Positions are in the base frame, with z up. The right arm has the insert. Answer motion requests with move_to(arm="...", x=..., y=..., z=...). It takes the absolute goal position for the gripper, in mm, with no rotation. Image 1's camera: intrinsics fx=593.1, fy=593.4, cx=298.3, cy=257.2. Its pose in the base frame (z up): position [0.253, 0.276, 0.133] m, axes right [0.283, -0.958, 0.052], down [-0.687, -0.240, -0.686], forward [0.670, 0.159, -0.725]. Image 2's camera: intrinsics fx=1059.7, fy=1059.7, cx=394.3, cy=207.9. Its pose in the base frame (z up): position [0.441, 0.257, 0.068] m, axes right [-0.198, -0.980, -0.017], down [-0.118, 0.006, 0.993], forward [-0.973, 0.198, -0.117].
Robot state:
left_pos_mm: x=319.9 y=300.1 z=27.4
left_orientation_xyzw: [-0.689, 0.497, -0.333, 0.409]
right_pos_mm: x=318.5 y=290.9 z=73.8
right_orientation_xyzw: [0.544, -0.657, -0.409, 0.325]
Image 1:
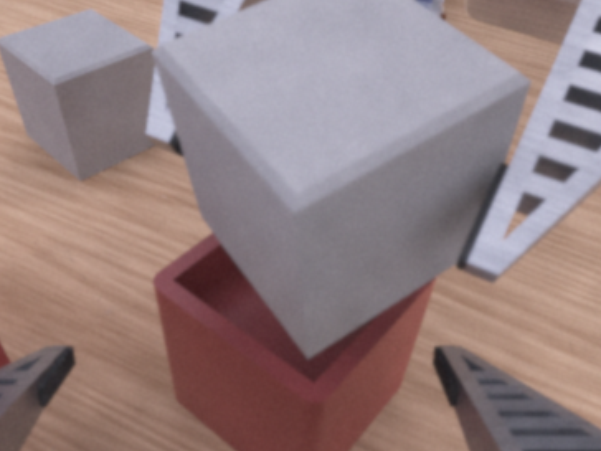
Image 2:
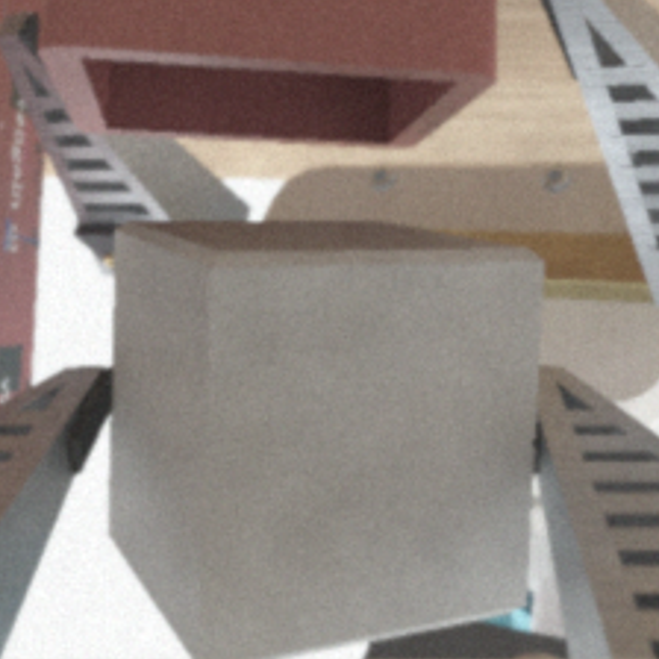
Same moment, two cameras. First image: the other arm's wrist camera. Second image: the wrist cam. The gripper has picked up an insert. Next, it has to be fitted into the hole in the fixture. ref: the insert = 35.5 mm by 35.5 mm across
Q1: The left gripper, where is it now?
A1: x=319.9 y=300.1 z=27.4
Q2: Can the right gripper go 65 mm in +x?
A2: move_to(arm="right", x=383.5, y=290.9, z=73.8)
